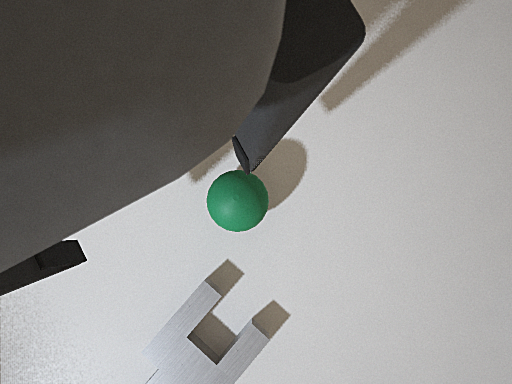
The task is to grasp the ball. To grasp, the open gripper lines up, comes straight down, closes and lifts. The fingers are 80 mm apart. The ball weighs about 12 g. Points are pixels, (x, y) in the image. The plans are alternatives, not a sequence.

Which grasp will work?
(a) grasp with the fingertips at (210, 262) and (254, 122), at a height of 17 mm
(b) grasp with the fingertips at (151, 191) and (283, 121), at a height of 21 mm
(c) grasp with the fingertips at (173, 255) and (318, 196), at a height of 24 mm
(a)
